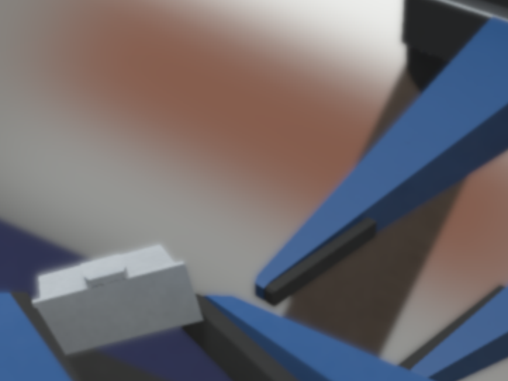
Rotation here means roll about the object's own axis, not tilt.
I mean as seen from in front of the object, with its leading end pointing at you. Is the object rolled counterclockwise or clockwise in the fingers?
Clockwise
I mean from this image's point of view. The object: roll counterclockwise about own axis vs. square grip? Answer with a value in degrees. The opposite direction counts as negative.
17
